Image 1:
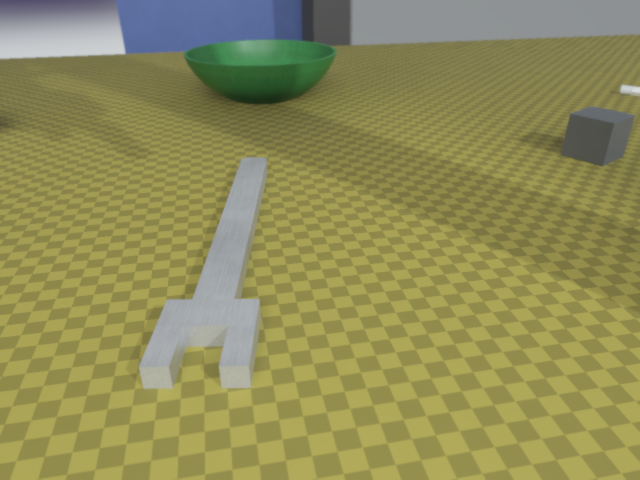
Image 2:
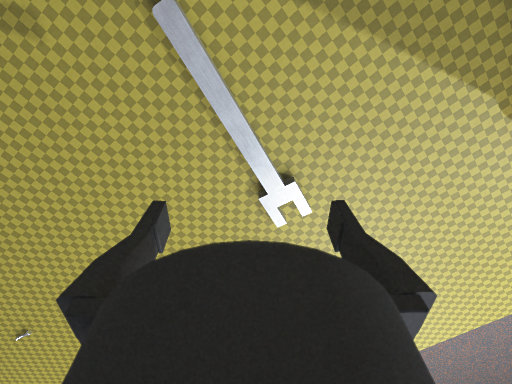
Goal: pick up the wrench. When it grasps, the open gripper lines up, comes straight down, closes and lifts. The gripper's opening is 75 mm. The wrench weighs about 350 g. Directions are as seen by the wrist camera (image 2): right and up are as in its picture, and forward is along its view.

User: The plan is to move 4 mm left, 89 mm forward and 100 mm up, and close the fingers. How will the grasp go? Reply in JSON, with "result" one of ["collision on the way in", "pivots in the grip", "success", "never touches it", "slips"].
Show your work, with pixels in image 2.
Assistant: Open fingertips: (198, 77) and (294, 77)
Their height above the table: 6 mm
Way in: a finger hits the wrench at (195, 81).
Answer: {"result": "collision on the way in"}

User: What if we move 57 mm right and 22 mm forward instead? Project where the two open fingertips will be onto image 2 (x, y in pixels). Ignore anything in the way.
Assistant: (285, 212) and (421, 211)

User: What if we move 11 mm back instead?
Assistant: (160, 217) and (335, 216)

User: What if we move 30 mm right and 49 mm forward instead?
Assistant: (239, 209) and (356, 208)
